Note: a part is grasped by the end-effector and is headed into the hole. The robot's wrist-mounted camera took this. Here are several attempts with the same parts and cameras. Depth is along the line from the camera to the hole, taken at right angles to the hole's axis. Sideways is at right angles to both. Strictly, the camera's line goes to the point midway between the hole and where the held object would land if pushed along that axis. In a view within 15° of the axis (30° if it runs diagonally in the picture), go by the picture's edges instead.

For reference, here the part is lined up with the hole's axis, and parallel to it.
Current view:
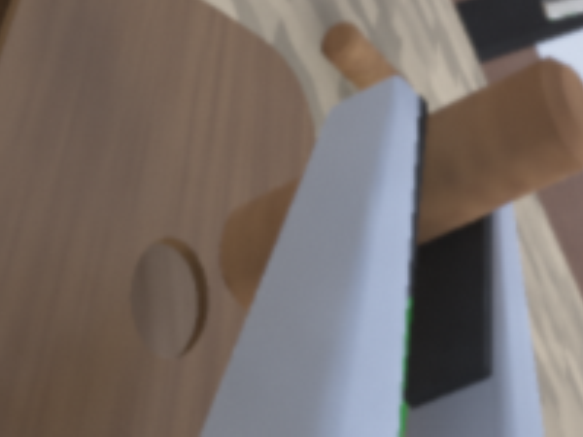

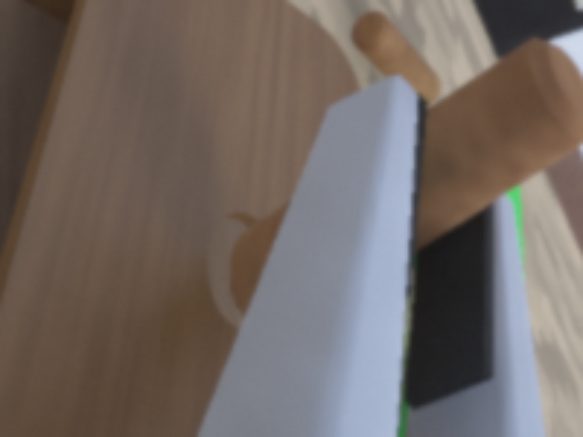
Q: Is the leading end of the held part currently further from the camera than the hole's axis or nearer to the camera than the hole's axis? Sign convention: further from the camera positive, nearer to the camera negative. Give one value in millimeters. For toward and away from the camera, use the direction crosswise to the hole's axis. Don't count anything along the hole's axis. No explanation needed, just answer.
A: -2.5
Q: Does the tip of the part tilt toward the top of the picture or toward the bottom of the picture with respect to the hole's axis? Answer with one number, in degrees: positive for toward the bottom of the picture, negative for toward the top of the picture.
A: 7
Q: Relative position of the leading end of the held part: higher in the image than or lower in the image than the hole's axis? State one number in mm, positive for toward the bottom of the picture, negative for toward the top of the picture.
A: 2.2

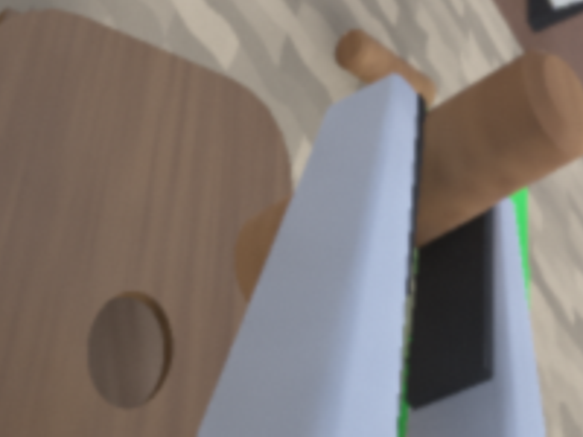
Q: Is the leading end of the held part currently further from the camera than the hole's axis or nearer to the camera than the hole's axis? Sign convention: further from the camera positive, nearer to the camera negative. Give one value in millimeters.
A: 0.1
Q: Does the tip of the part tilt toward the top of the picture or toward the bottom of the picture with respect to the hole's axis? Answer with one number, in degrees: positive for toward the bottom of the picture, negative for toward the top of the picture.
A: 0
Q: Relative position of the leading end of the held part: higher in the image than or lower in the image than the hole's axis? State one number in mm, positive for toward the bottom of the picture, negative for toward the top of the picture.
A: -0.2

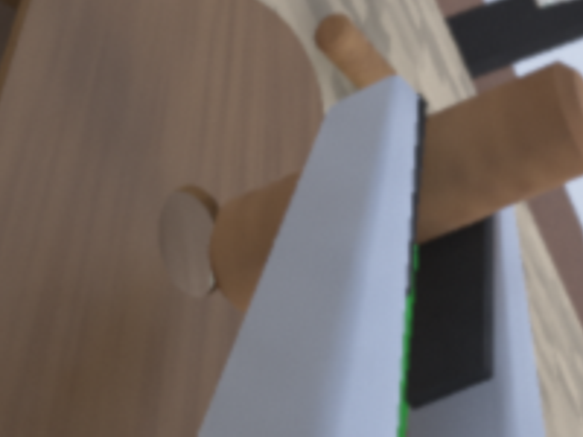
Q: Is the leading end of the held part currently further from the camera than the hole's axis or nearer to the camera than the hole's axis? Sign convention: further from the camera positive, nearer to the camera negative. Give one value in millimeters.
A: -4.9
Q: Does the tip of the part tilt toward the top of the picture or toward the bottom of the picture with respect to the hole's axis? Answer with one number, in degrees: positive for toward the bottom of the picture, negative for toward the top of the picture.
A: -4
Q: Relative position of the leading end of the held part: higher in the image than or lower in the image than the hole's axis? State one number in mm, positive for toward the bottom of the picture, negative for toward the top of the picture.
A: 3.6

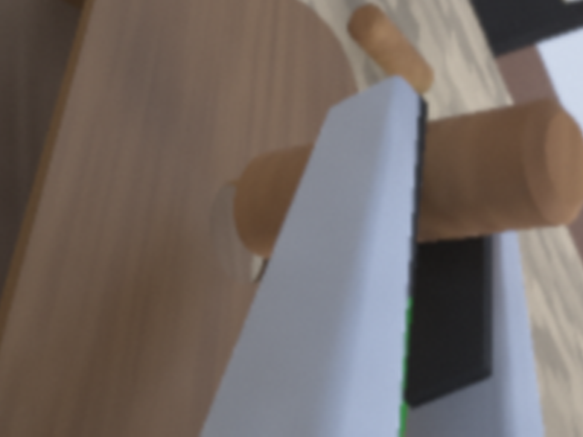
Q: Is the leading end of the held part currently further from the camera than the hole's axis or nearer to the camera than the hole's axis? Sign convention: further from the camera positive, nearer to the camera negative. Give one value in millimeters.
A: -5.1
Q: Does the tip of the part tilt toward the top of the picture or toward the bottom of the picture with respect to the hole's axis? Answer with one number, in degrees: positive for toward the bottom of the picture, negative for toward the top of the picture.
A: -11
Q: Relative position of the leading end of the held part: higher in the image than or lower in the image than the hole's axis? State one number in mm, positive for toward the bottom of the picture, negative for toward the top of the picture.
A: -1.8

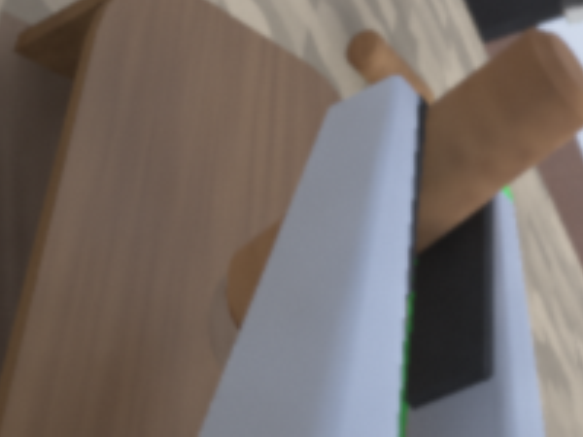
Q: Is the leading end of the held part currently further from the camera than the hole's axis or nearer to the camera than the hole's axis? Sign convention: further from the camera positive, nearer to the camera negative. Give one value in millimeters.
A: -10.4
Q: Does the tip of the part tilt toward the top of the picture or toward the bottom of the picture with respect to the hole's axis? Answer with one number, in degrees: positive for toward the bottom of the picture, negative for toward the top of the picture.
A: 11

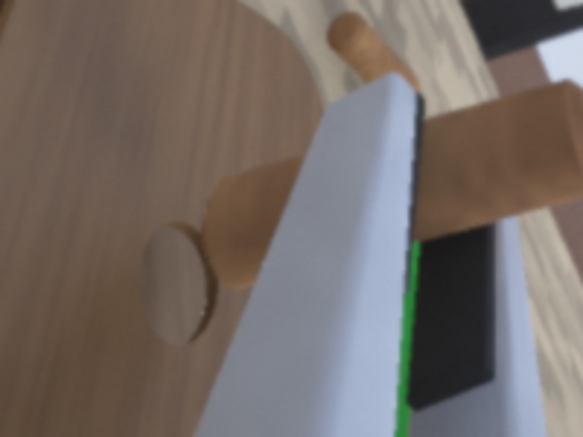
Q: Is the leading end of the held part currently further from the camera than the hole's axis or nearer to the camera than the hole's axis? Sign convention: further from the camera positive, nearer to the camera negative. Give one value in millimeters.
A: 0.2
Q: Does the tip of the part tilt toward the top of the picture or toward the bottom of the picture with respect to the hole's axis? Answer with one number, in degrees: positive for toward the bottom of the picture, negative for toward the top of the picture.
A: -9
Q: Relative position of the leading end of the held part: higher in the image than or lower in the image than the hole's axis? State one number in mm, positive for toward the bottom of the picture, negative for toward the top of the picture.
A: -2.5

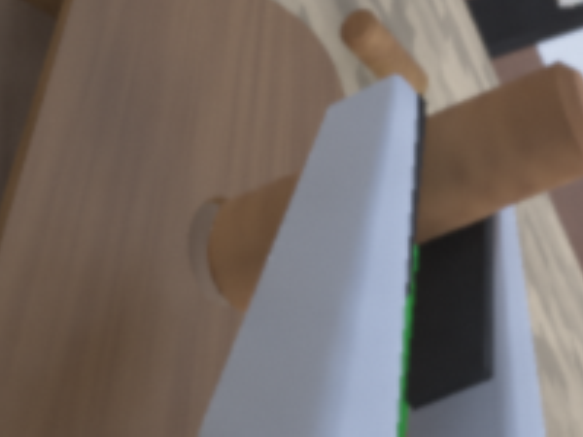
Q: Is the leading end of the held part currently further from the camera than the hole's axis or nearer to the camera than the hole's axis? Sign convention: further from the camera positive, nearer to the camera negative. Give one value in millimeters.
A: -9.8
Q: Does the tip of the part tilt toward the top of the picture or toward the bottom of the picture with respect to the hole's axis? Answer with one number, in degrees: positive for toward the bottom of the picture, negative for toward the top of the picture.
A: -2
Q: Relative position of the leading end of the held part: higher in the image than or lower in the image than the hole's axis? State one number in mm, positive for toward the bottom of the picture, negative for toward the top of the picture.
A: 1.1
